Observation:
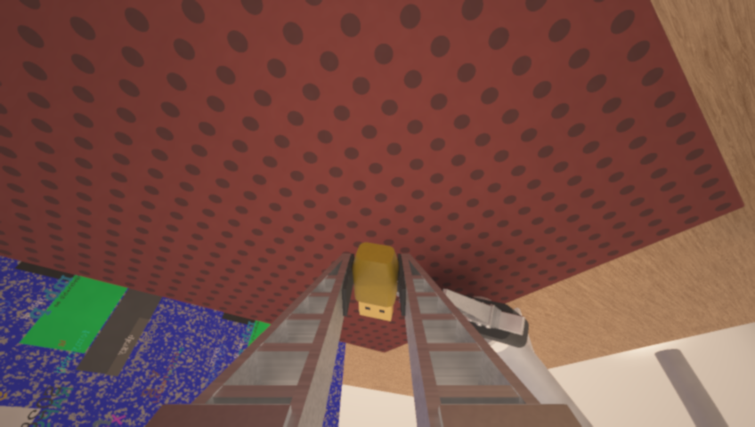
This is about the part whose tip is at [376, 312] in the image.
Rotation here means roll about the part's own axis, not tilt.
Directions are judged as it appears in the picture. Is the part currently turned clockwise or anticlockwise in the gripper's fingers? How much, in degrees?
Clockwise, 12.8°

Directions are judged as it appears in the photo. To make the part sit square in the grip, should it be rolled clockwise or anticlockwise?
Anticlockwise

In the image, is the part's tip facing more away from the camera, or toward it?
Away
